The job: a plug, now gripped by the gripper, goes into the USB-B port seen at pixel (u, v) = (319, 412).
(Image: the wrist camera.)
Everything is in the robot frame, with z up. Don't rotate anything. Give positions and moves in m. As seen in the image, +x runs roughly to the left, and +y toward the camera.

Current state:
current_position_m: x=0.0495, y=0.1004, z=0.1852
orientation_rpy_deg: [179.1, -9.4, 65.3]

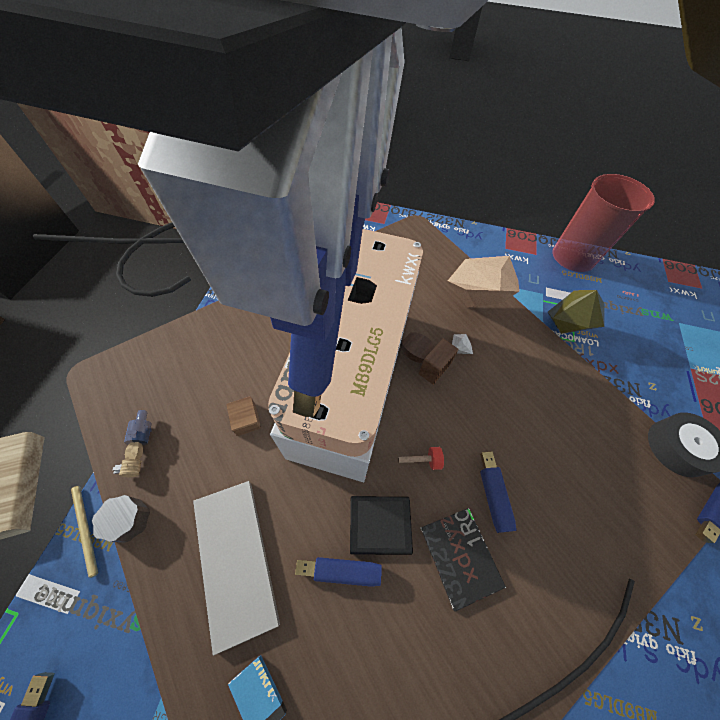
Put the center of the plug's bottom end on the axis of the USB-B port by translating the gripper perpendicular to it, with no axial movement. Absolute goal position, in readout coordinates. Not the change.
x=0.0465, y=0.0795, z=0.1852
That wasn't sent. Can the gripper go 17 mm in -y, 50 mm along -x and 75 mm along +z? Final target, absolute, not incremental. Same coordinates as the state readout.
x=-0.0005, y=0.0834, z=0.2602
